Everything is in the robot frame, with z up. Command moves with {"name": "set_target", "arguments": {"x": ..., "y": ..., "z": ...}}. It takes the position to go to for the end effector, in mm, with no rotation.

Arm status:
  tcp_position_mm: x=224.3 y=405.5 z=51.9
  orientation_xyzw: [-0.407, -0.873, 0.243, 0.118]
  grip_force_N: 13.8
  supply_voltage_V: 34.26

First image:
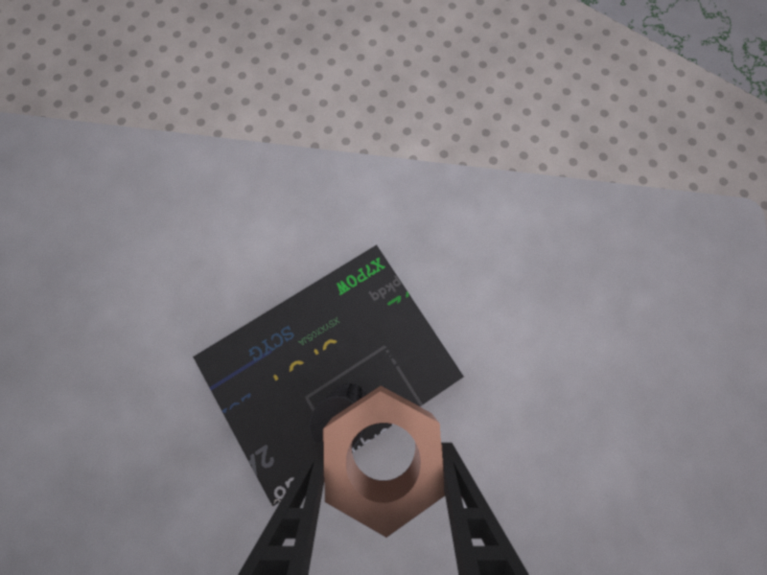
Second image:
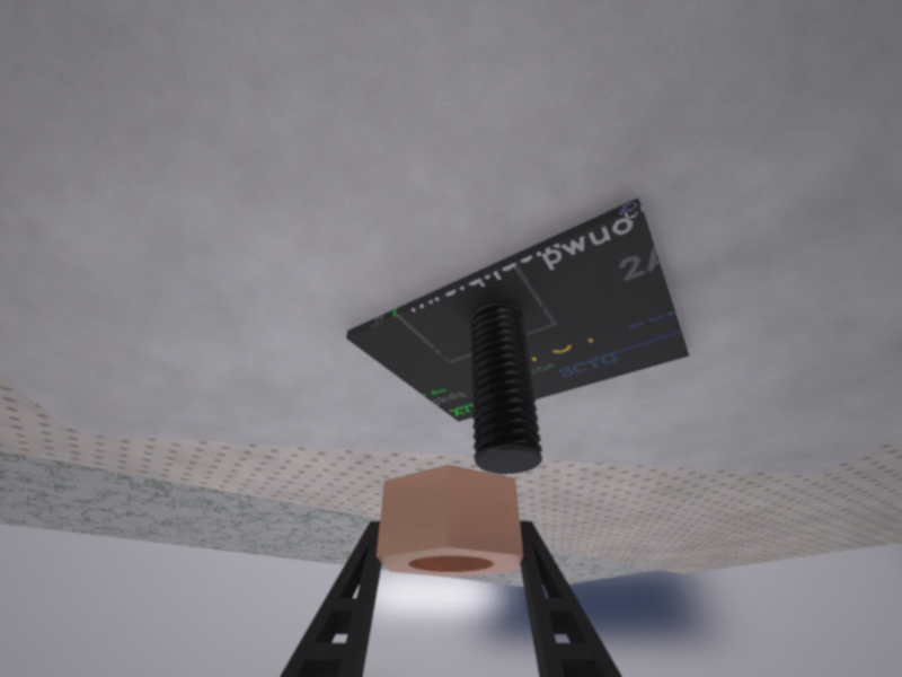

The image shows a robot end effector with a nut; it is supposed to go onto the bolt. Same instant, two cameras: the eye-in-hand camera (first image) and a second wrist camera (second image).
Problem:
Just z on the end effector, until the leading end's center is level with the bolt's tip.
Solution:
{"name": "set_target", "arguments": {"x": 224.3, "y": 405.5, "z": 40.4}}
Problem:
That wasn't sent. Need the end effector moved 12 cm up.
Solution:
{"name": "set_target", "arguments": {"x": 224.3, "y": 405.5, "z": 171.9}}
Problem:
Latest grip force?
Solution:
13.8 N
